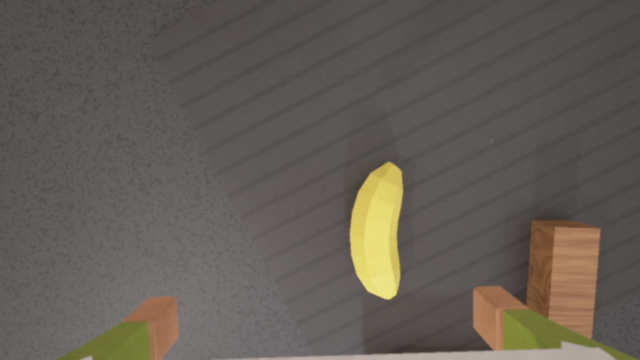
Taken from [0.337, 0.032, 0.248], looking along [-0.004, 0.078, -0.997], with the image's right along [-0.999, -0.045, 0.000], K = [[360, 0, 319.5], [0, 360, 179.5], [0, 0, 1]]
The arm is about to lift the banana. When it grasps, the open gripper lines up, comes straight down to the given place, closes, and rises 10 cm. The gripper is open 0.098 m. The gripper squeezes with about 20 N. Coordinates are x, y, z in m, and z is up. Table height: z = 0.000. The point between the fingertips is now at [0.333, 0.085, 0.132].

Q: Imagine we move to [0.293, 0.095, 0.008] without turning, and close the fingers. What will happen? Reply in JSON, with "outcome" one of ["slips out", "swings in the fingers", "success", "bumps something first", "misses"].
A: {"outcome": "success"}

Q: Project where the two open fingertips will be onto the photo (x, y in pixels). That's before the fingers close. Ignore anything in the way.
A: [308, 250] and [452, 245]

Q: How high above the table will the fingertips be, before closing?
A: 0.008 m

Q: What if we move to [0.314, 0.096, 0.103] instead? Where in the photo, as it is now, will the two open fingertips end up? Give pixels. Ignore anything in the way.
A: [250, 313] and [486, 305]

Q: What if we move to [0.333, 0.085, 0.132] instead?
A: [177, 317] and [472, 307]

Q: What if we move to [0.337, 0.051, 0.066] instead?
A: [222, 192] and [415, 186]

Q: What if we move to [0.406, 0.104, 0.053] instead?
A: [102, 279] and [278, 274]
